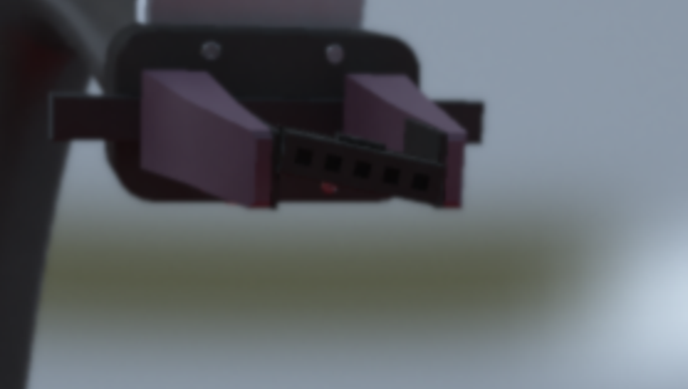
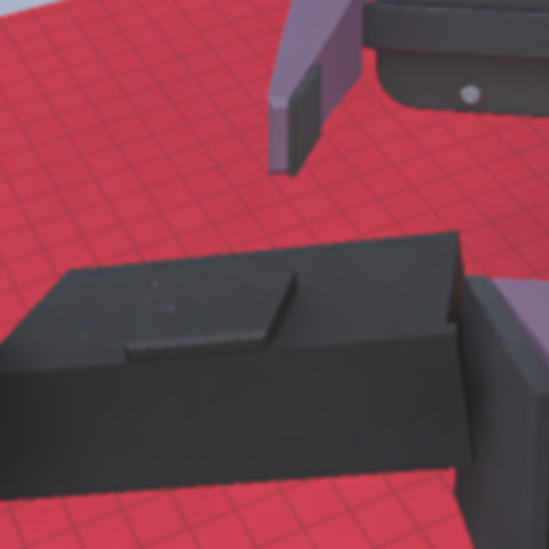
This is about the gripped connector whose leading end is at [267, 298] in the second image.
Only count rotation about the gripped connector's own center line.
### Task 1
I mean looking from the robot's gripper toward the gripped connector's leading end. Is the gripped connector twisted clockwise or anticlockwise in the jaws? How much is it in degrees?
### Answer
11° anticlockwise

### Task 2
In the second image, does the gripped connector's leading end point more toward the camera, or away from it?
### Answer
Away

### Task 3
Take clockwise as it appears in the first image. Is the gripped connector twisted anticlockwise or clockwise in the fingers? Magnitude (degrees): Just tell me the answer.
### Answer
11° clockwise

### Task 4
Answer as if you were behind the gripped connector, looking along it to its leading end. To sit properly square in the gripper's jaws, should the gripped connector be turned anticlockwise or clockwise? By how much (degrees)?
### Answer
11° clockwise

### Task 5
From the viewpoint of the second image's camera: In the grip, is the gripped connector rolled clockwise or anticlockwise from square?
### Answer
Anticlockwise
